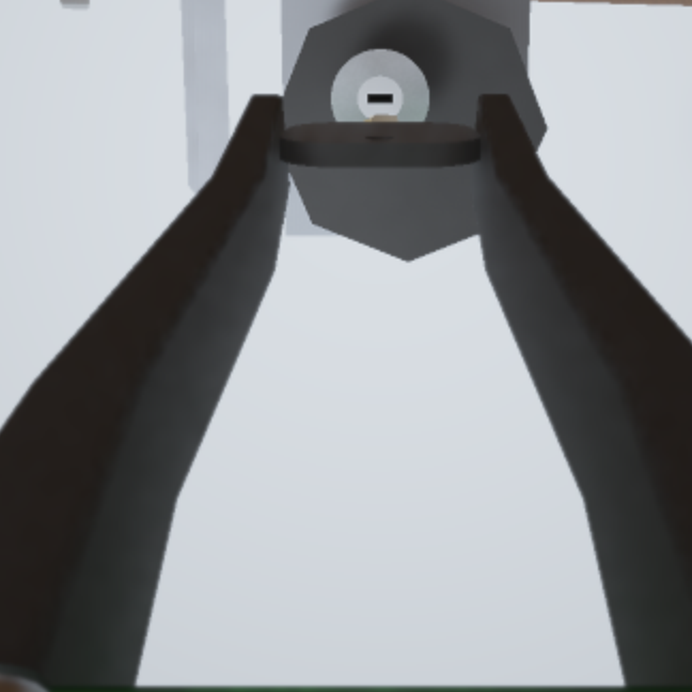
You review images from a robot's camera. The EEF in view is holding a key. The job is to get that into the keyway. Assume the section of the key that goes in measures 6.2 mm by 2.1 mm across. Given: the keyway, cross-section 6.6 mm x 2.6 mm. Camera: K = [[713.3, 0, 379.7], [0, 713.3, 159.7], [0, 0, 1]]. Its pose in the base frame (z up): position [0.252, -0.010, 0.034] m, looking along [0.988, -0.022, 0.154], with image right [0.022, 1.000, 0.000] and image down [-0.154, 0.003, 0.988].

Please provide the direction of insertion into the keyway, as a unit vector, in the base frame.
[1.00, -0.02, 0.00]

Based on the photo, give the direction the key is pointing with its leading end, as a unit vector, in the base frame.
[1.00, -0.02, 0.00]

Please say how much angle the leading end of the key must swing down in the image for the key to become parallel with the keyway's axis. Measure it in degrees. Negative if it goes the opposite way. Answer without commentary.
0

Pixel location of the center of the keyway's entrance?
(380, 98)

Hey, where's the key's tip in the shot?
(380, 119)

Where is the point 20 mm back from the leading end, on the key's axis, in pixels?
(380, 131)

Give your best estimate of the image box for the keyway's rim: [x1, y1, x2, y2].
[367, 94, 392, 103]

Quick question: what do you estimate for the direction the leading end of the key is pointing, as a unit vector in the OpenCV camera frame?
[0.00, -0.15, 0.99]

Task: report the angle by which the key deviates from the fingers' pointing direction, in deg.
27°

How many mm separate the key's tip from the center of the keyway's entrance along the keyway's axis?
Unclear from nearly end-on: roughly 48 to 68 mm. A look from the side would help.

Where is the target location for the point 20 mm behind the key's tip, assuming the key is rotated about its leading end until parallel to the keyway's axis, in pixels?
(380, 131)

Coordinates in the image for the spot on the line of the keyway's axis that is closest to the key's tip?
(380, 119)

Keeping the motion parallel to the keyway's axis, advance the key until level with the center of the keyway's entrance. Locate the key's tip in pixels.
(380, 99)
